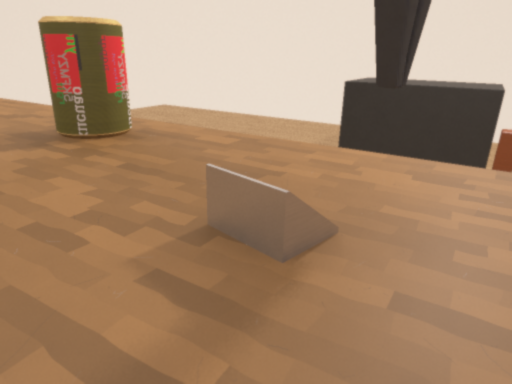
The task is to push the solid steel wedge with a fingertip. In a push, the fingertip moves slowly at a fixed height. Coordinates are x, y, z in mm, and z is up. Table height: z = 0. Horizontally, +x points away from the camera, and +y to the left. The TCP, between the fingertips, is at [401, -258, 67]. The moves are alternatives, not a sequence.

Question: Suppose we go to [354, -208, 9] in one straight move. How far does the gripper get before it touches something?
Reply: About 82 mm

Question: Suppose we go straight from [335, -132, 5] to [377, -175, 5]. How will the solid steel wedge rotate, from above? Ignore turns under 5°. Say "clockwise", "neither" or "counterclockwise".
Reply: clockwise

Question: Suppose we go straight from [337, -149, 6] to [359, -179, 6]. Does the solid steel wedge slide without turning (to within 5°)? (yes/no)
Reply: no
